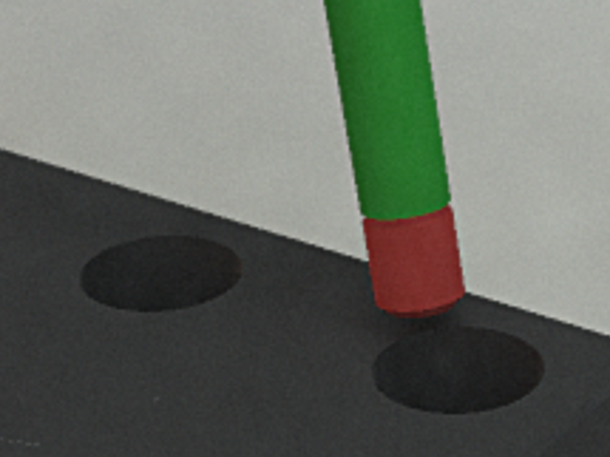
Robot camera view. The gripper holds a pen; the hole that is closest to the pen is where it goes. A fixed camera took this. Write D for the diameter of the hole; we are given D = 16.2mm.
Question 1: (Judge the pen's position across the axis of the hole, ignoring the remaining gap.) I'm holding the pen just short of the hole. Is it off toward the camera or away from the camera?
It's off away from the camera.
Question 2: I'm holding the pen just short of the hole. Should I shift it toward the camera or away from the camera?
I should shift it toward the camera.
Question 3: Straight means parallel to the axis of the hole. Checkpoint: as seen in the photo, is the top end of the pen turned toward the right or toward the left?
left
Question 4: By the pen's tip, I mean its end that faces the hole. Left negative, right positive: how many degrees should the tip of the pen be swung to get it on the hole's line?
-6°
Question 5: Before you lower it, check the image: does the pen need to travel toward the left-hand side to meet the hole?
No
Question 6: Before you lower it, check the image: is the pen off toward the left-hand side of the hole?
Yes
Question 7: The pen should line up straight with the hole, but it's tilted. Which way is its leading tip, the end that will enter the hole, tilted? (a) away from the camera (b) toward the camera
b
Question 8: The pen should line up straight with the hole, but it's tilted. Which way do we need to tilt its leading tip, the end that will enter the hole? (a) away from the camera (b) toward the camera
a
